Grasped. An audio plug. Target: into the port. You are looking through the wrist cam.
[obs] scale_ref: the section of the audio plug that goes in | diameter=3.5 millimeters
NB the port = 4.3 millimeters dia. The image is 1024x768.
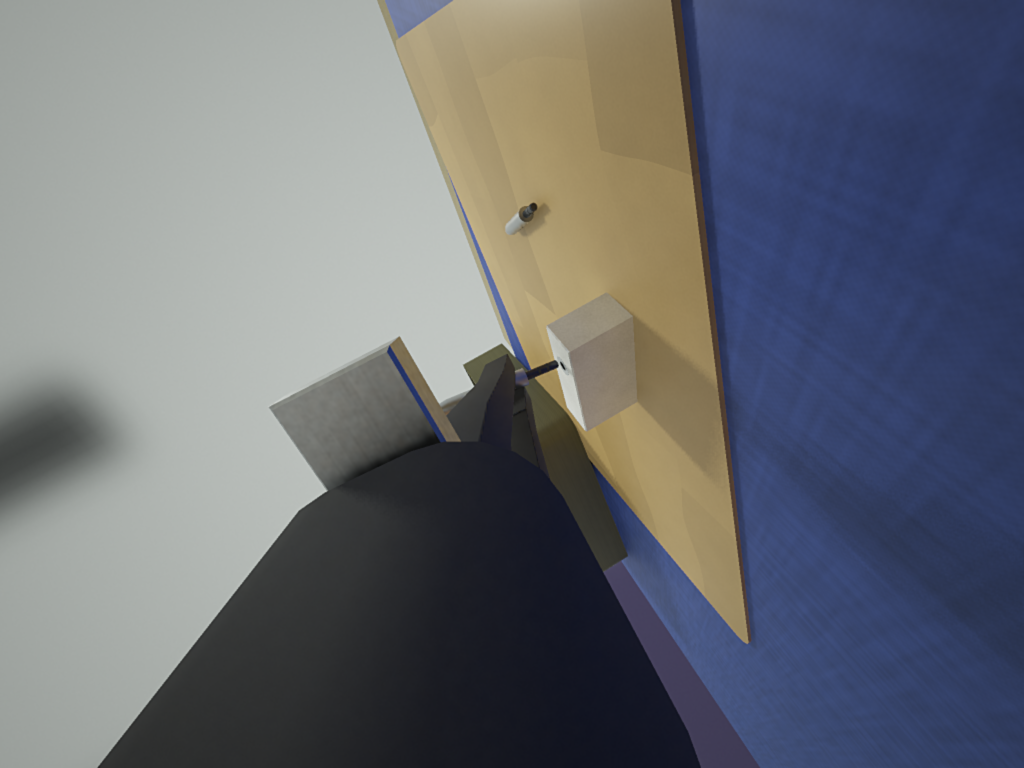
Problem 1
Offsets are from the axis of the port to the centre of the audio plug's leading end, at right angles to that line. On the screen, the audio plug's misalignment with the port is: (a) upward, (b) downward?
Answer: (a) upward
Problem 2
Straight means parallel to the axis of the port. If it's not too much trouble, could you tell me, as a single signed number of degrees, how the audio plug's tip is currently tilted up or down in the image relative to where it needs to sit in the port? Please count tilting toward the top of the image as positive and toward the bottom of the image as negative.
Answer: -7°
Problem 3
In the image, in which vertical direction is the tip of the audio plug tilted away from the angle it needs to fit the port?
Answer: Down
